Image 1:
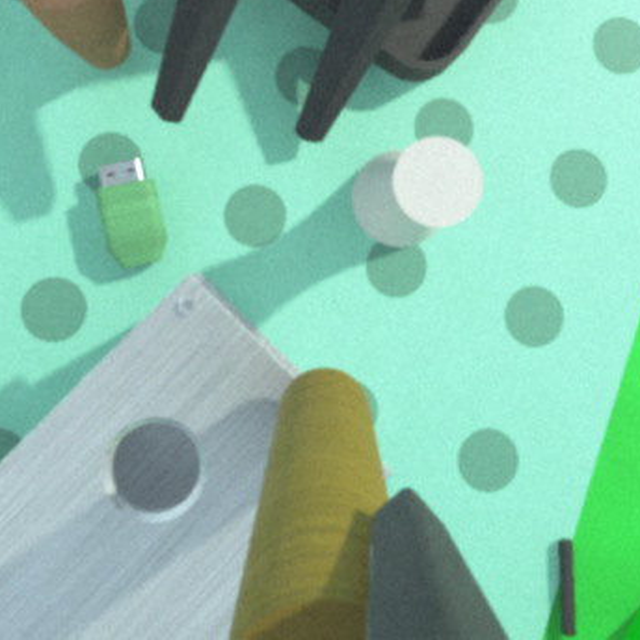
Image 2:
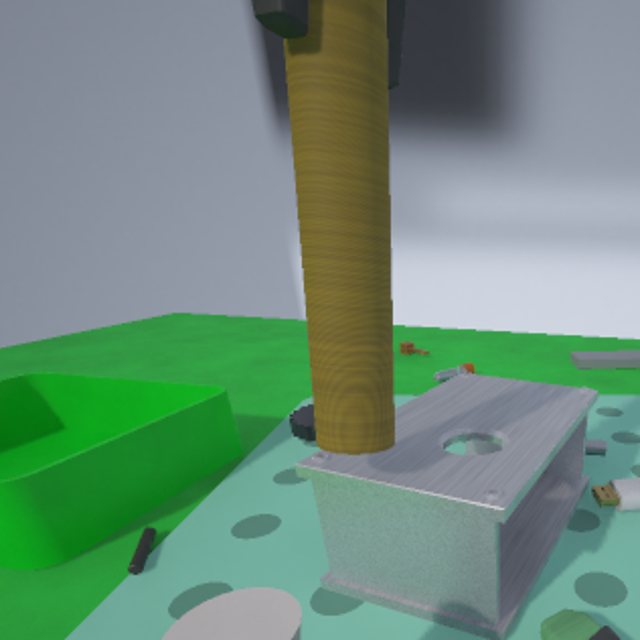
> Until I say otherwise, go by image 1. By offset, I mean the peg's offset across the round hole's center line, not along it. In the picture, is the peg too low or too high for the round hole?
It's too high in the picture.
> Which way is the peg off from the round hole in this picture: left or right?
right
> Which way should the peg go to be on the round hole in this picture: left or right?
left
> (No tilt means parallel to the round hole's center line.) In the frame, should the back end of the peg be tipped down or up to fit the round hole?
up
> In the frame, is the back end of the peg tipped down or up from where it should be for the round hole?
down
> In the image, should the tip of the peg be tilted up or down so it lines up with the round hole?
down
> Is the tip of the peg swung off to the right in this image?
Yes.
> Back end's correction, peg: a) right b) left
a
